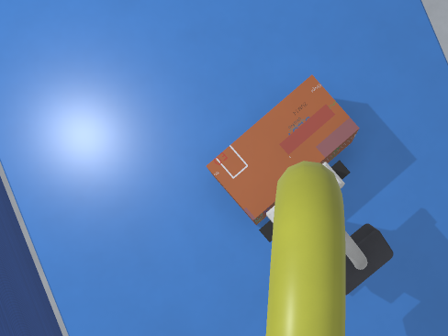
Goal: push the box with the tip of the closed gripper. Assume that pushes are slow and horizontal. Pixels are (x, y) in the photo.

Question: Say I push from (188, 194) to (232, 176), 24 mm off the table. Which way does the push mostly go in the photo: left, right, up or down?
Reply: right

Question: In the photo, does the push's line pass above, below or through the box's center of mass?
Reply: Through it

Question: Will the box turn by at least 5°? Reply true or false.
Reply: false
